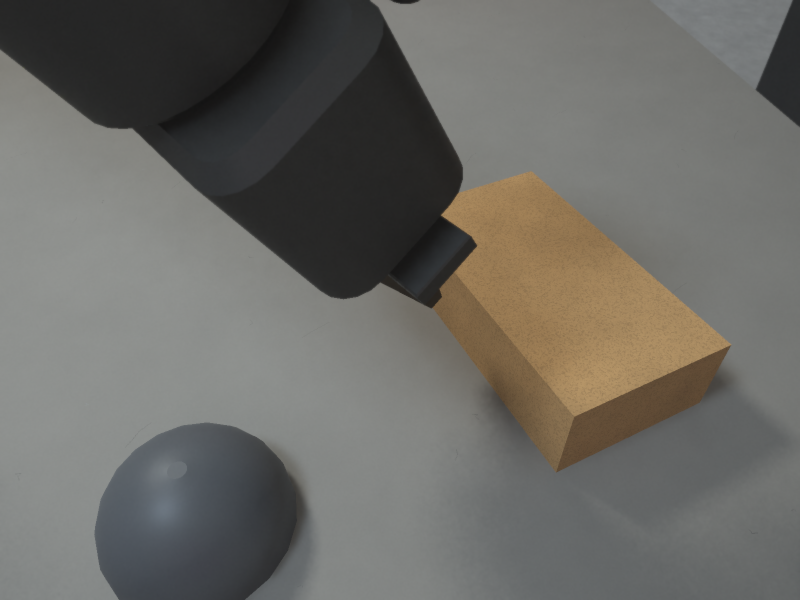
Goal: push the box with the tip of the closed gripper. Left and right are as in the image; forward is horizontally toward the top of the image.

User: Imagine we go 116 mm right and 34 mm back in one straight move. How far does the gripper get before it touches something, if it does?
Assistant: About 19 mm
